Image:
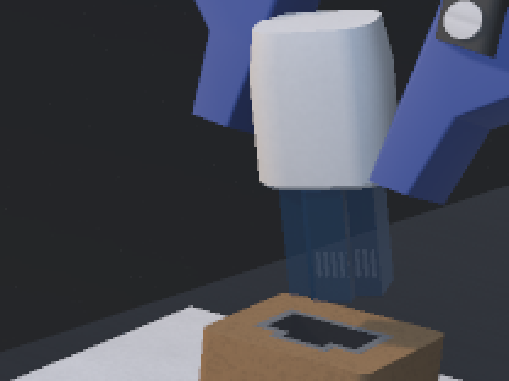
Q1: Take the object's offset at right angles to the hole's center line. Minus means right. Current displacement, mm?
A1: -2 mm

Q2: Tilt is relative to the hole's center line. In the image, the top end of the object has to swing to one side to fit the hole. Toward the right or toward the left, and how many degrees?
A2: Toward the right, 11°

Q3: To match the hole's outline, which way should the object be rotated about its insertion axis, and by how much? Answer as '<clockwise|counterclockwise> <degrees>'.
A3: clockwise 15
